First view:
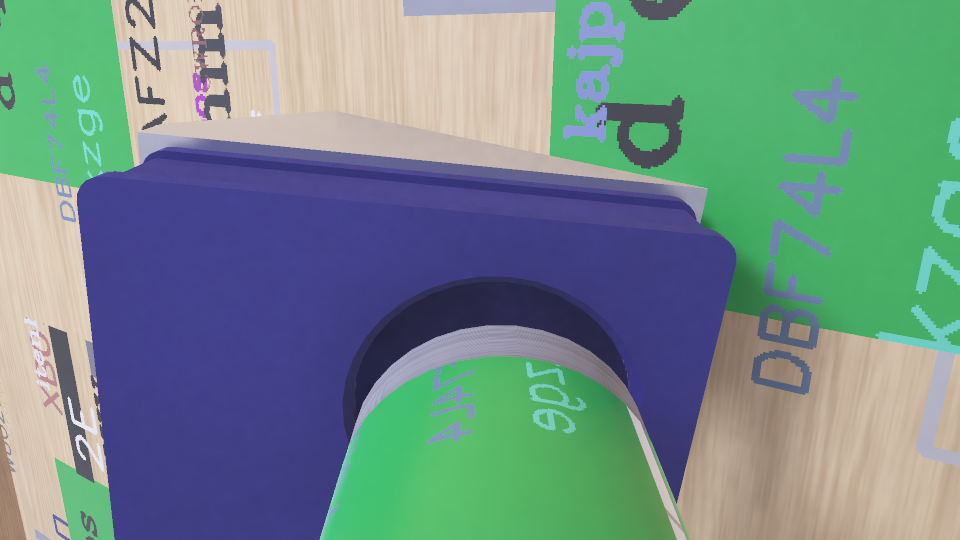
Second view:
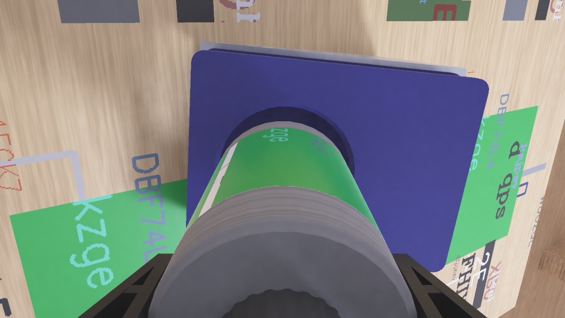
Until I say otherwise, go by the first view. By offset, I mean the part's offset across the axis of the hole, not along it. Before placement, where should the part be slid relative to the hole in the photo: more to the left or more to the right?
It should be slid more to the left.
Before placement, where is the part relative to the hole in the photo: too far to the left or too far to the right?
It's too far to the right.
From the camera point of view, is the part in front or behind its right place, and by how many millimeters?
In front, 0.8 mm
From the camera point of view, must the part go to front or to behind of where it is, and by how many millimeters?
To behind, 0.8 mm
